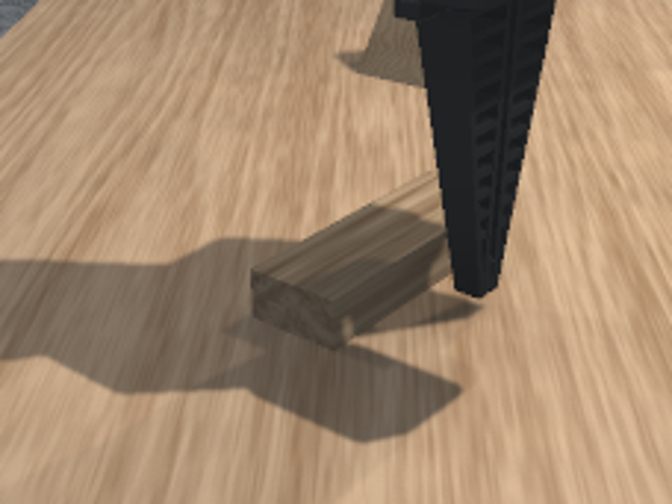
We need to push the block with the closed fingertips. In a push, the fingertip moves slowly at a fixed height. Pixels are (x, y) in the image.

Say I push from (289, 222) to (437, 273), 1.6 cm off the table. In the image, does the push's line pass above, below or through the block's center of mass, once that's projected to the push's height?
Below it

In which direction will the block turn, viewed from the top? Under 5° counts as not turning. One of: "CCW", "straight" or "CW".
CCW
